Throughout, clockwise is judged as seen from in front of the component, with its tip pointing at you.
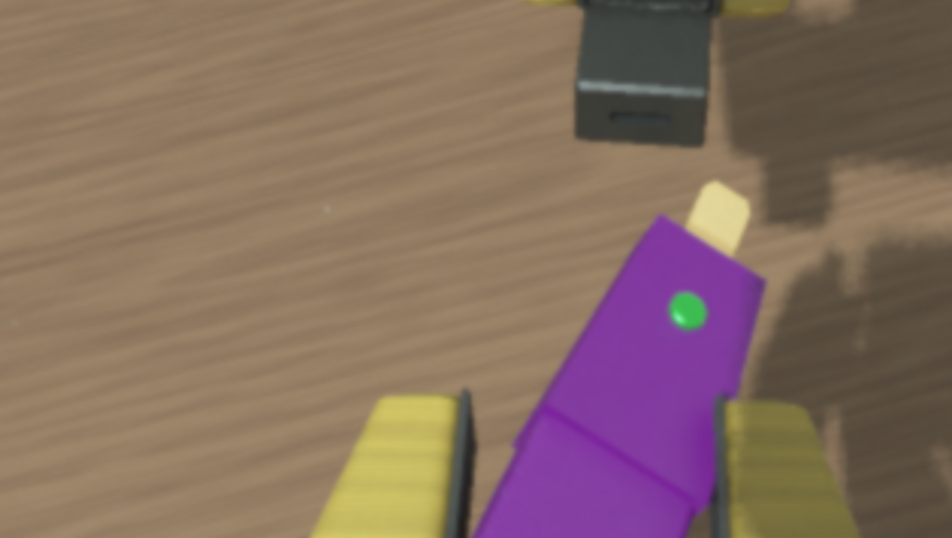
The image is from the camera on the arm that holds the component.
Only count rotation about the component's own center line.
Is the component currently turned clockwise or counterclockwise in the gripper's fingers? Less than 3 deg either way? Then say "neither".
counterclockwise
